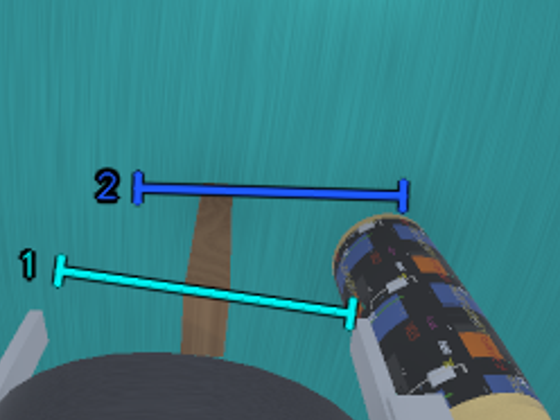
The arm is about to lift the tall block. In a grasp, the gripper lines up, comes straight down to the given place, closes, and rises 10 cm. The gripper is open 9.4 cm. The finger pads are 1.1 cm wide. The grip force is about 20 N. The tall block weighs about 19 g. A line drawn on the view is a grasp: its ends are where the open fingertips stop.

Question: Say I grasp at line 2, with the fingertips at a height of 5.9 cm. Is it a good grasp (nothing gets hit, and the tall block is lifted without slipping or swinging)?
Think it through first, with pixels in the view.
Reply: Open fingertips: [137, 187] and [403, 196]
Way in: clear.
Between the pads: nothing. They close 1.3 cm to the side of it.
Answer: No.
